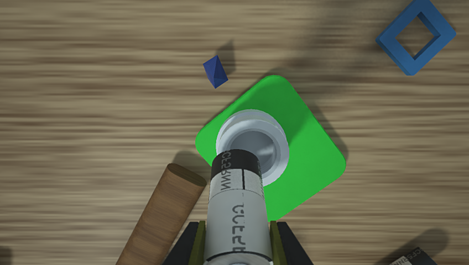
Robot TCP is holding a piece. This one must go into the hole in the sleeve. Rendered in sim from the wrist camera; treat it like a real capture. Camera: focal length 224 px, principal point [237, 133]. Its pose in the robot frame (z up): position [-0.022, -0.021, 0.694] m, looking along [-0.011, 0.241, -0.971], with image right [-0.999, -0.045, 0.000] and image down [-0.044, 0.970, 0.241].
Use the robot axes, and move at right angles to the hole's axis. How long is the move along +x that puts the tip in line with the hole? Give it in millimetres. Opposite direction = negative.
-9.5
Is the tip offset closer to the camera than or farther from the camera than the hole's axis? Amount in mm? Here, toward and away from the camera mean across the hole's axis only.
farther, 2.9 mm
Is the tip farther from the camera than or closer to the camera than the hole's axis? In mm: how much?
farther, 2.9 mm
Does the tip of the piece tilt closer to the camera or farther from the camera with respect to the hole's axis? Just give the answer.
closer
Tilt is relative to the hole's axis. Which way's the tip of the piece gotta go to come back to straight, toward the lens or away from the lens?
Away
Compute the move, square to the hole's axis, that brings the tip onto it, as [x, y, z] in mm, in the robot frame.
[-9.5, -4.2, 0.0]
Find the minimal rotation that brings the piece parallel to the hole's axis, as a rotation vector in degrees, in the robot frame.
[25, 3, 0]
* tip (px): [235, 166]
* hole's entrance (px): [253, 155]
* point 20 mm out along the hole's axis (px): [255, 169]
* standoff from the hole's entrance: 6.7 mm
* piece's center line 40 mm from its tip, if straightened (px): [235, 207]
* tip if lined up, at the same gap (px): [253, 159]
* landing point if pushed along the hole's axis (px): [236, 161]
